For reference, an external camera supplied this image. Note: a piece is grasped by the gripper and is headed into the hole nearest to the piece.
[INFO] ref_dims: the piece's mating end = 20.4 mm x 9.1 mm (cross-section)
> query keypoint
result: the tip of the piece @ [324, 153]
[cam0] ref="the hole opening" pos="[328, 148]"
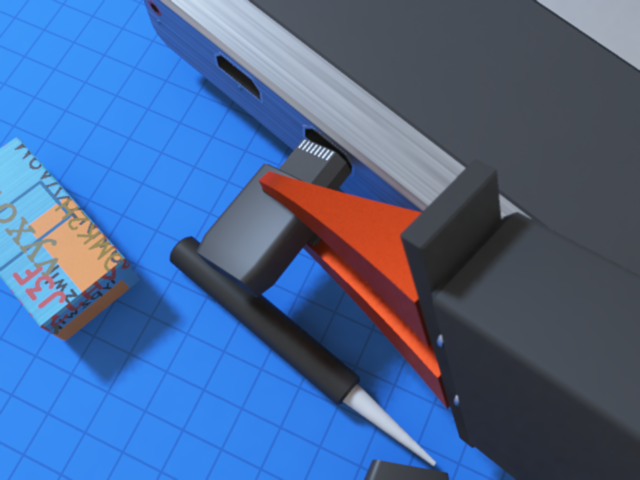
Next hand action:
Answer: Tilt the piece's back end 6 degrees toward the top of the picture, pivoting on its leading end. Twist it 23 degrees clockwise, as seen from its back end. Then guide it straight in.
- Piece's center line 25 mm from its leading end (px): [278, 210]
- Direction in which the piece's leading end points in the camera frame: [0.60, -0.77, 0.23]
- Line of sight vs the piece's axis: 70 degrees
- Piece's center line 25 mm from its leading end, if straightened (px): [272, 204]
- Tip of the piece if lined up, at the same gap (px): [324, 152]
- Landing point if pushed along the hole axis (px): [328, 149]
